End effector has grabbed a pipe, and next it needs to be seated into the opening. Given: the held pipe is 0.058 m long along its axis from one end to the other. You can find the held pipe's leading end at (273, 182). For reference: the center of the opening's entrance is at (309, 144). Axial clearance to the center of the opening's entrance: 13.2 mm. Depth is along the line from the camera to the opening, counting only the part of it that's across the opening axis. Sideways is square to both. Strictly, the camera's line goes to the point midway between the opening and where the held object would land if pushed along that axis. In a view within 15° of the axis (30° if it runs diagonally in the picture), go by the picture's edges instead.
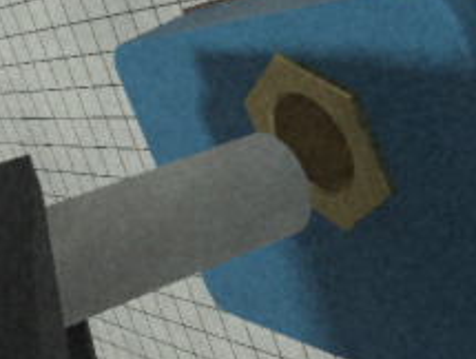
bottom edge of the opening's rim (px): (339, 191)
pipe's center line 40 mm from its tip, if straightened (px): (74, 295)
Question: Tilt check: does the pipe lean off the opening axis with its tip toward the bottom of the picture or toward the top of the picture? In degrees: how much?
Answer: down, 7°
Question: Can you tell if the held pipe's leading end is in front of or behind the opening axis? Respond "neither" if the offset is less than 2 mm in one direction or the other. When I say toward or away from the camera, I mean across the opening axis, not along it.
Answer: in front
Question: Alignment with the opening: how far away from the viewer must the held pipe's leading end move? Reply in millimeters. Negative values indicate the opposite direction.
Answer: 5.0
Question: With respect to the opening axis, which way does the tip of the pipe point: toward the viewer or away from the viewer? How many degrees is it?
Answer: away, 4°
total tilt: 8°
